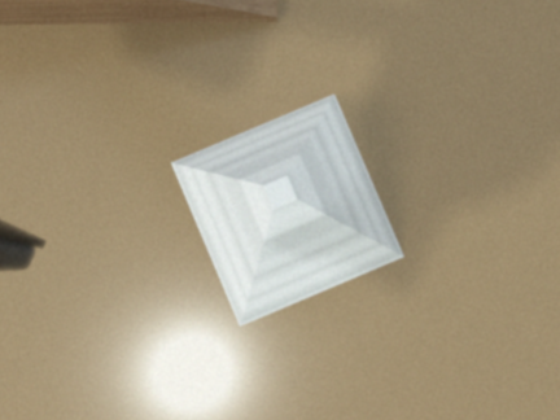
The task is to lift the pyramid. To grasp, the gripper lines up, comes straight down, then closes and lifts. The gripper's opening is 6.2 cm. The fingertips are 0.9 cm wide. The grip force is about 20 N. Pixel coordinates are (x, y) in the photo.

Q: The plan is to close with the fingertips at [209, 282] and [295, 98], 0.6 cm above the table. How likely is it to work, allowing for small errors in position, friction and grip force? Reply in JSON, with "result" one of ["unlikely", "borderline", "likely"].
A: {"result": "unlikely"}
